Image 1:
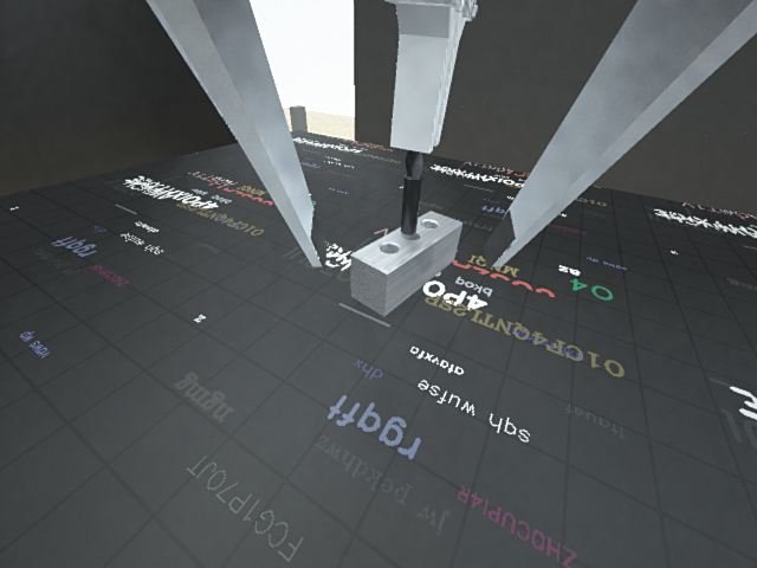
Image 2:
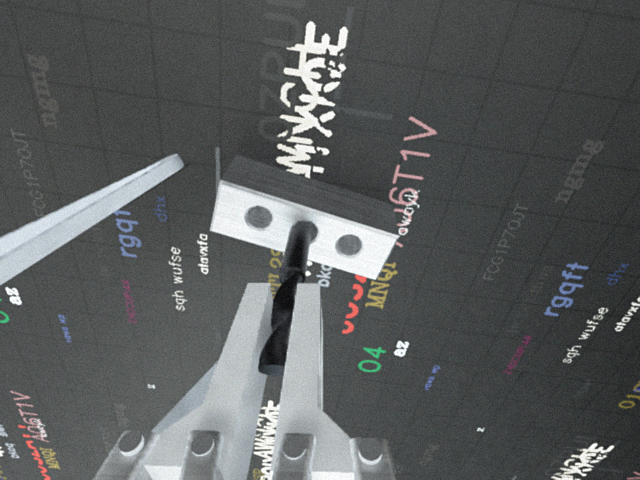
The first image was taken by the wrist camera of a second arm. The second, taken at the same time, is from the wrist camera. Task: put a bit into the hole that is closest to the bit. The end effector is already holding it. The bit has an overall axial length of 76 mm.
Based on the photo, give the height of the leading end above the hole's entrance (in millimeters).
2.4

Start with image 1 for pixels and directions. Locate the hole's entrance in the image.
(411, 234)

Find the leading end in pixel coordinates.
(408, 232)

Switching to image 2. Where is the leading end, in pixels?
(300, 232)

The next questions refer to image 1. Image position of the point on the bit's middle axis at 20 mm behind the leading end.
(411, 200)

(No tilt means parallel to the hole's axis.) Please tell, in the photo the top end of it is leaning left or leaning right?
left

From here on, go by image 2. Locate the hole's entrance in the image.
(305, 232)

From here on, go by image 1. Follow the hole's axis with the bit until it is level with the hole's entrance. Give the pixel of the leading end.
(408, 235)

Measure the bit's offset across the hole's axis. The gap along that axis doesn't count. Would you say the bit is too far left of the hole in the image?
Yes

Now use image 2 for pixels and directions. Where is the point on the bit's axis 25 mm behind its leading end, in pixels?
(294, 265)

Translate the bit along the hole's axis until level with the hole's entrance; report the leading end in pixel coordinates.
(300, 229)

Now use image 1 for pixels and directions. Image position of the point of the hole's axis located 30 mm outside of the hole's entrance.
(417, 186)

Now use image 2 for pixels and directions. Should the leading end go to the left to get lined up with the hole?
No

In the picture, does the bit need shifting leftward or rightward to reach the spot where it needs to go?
It needs shifting rightward.
